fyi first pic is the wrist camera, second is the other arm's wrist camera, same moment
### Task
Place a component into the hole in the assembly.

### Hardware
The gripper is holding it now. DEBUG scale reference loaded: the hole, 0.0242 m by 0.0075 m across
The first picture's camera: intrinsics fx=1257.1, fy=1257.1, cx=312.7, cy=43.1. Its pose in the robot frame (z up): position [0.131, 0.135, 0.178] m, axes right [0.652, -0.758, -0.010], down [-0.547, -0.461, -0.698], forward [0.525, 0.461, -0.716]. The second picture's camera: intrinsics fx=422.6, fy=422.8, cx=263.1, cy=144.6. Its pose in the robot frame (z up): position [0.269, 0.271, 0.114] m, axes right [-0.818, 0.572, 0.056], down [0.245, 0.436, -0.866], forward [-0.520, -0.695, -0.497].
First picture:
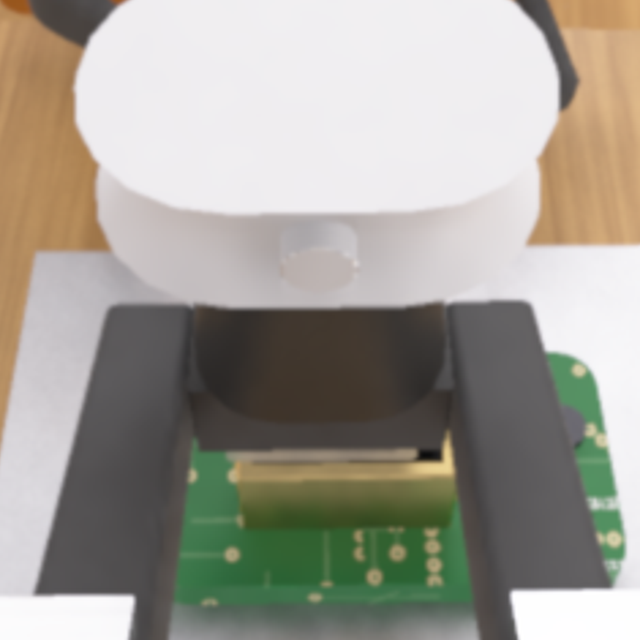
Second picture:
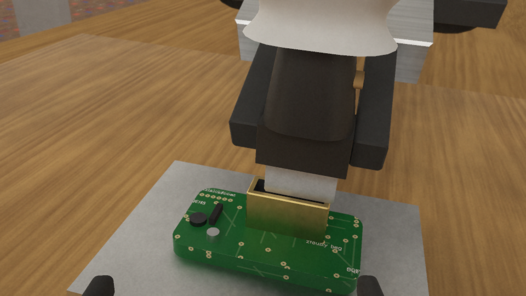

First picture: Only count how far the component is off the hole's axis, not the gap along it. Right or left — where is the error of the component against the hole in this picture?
Left

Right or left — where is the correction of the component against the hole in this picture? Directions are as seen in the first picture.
Right

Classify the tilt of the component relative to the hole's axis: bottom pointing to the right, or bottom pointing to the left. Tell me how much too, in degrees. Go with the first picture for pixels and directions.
0.0°

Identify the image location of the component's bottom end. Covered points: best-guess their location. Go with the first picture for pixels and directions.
(321, 437)

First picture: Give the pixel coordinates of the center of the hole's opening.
(347, 435)

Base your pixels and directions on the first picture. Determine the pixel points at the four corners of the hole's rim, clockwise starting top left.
(252, 409), (439, 407), (444, 462), (251, 464)

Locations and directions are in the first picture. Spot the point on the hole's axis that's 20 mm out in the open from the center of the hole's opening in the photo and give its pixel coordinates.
(348, 353)

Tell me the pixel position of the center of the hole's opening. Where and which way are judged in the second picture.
(290, 190)

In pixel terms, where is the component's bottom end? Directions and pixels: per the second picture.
(299, 191)

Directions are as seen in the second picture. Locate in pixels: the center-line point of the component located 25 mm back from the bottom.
(307, 126)

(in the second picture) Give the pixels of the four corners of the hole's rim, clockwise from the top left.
(258, 178), (326, 191), (324, 204), (253, 190)

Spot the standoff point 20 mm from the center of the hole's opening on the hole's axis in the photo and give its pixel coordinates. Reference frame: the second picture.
(295, 139)

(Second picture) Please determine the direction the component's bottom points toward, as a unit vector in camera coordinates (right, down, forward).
[-0.06, 0.87, 0.50]

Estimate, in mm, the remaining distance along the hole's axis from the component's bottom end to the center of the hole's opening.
0 mm

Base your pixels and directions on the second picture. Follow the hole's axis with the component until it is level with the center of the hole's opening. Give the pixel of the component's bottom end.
(299, 192)

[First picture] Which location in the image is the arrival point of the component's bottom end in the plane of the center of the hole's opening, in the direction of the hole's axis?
(321, 437)
